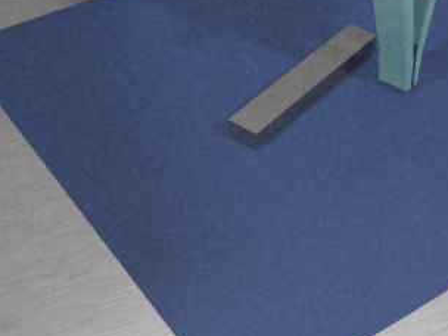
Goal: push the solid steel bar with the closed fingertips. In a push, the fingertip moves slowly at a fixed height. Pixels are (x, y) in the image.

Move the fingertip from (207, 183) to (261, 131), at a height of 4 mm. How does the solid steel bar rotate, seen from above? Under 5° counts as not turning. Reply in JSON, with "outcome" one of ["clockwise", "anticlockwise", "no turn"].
{"outcome": "no turn"}
